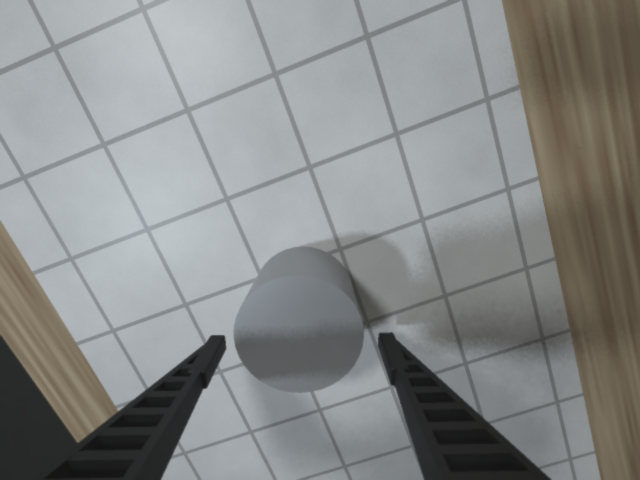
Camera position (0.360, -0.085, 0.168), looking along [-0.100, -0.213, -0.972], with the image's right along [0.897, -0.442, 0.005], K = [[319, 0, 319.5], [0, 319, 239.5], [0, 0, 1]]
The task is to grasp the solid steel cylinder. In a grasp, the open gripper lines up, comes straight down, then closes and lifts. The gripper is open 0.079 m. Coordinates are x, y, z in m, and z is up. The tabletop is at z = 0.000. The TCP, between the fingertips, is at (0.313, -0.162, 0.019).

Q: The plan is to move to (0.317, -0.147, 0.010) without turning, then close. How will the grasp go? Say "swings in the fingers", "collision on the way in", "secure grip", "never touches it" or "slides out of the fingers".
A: secure grip

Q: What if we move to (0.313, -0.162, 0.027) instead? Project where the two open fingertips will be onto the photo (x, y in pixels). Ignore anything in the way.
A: (222, 350) and (380, 347)

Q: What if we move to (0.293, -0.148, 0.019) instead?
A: (179, 335) and (332, 332)
